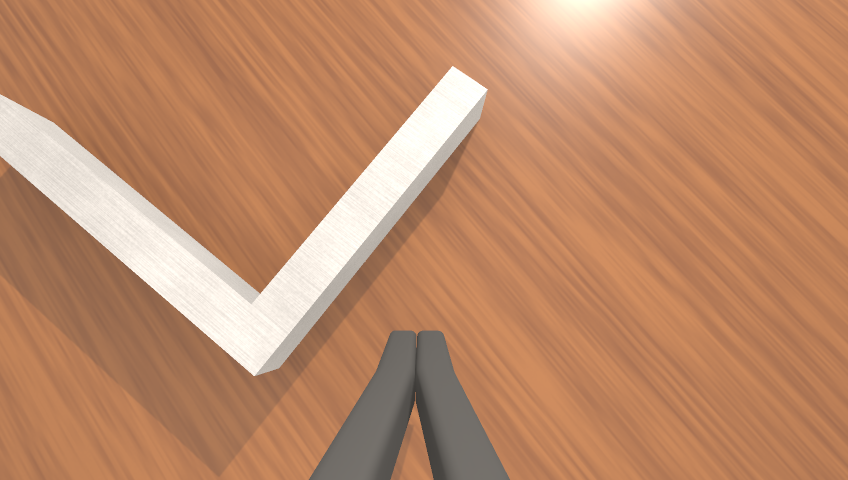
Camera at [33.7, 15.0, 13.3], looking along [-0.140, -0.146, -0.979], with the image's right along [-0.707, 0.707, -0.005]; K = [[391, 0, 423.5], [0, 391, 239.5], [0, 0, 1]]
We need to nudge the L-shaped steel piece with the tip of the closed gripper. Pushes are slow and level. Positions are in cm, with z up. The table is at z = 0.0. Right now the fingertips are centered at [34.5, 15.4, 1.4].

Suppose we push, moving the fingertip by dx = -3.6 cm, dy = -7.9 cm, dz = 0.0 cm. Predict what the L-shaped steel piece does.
It slides, and turns counterclockwise by about 35° (seen from above).

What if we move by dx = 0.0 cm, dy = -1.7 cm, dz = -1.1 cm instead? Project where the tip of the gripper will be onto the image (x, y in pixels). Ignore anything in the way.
[381, 309]
